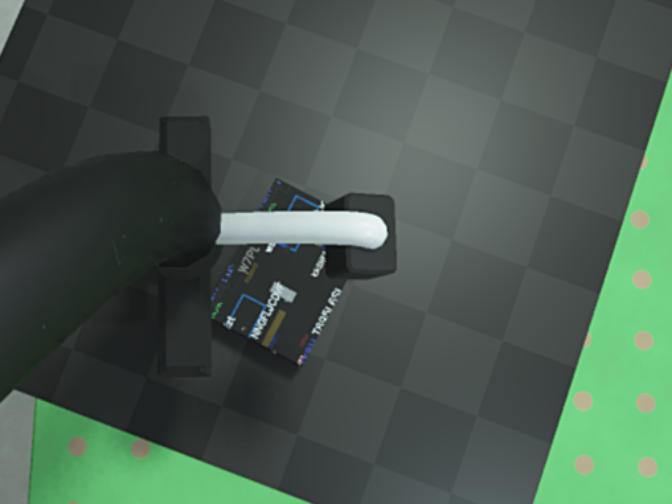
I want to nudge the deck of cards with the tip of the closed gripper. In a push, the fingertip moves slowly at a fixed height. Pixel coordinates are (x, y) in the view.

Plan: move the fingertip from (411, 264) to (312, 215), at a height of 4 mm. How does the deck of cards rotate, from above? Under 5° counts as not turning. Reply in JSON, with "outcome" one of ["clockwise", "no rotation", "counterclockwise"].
{"outcome": "counterclockwise"}
